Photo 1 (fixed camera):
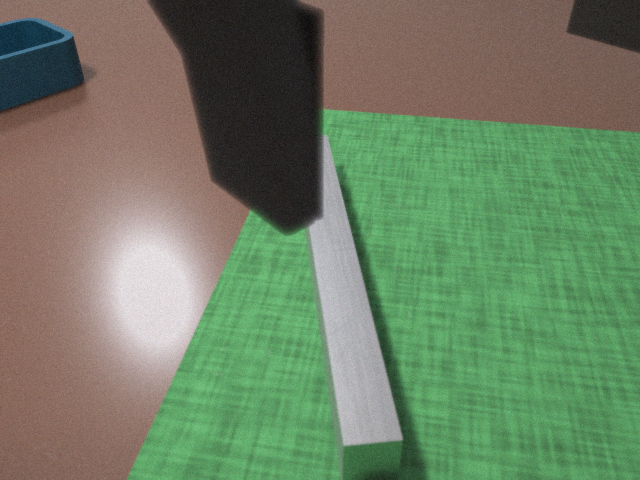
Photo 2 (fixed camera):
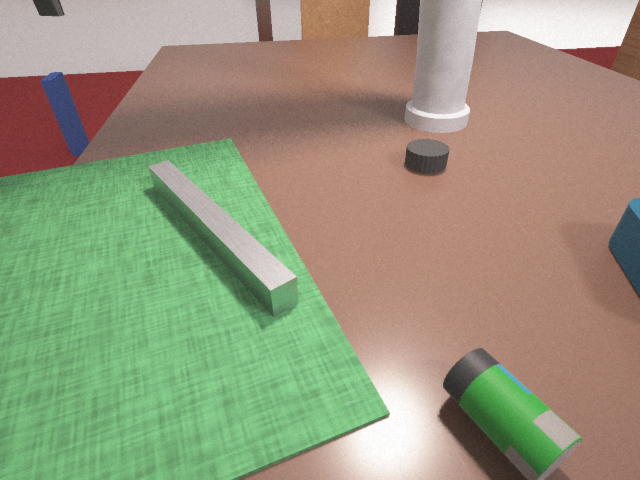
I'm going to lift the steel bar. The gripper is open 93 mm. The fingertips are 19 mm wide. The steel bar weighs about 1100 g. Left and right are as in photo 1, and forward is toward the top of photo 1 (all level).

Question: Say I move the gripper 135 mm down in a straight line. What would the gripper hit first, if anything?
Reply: Nothing
